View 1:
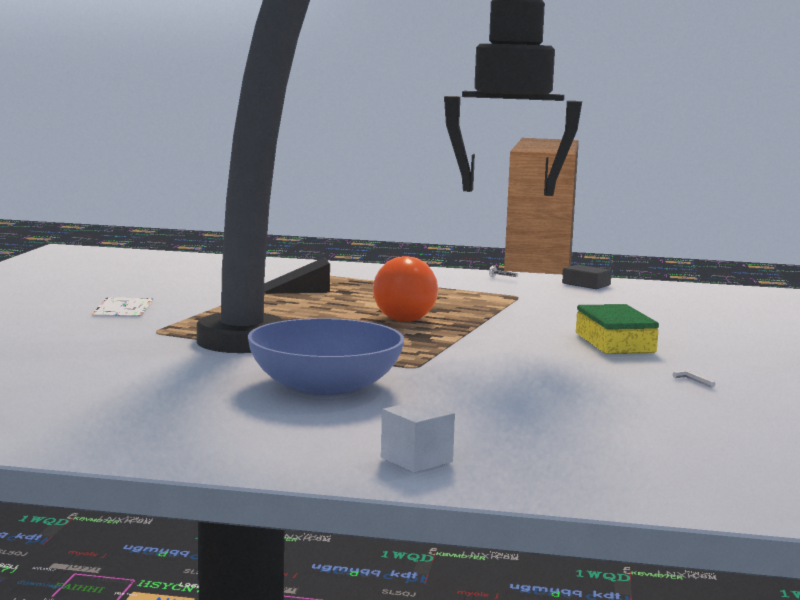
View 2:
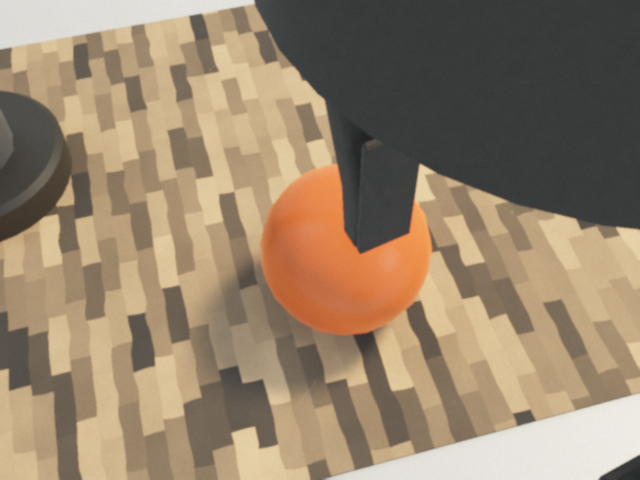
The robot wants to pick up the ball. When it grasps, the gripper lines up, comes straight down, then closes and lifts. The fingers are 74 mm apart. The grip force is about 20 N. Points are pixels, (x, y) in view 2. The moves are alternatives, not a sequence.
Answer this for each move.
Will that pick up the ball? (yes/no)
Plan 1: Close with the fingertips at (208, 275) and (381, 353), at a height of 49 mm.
no
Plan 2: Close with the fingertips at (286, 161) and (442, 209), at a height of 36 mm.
no
